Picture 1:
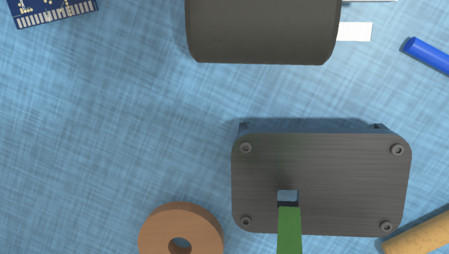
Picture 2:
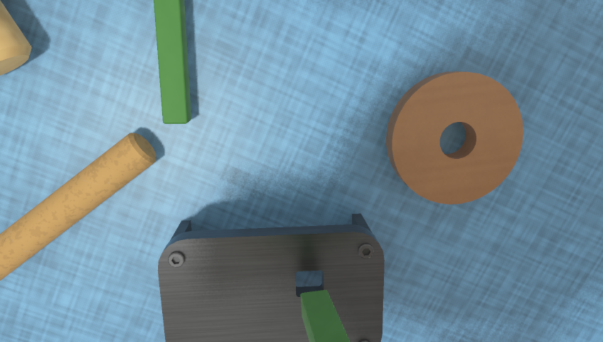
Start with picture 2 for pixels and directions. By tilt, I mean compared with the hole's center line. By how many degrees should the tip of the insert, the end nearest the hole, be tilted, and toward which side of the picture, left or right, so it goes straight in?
6° to the right
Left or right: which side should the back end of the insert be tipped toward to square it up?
Left
